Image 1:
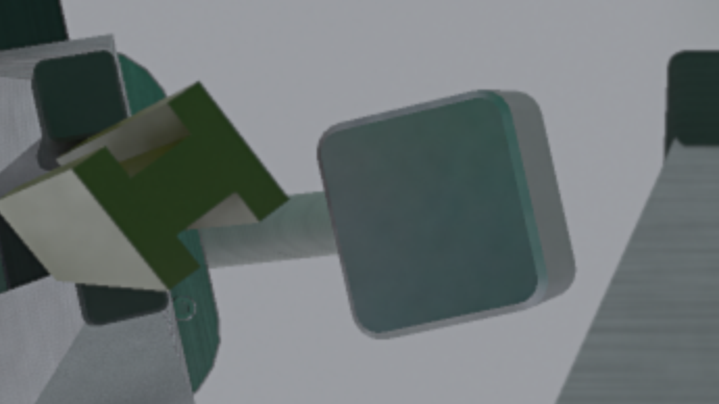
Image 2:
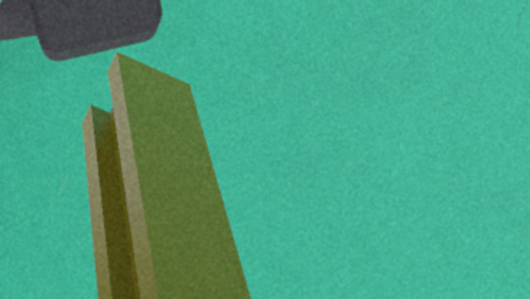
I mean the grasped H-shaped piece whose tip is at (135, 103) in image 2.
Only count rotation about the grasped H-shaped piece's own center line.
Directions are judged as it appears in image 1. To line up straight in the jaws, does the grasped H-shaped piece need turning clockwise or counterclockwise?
Clockwise

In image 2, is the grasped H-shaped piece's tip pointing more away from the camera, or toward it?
Away

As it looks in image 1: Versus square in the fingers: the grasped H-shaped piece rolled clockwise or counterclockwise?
Counterclockwise
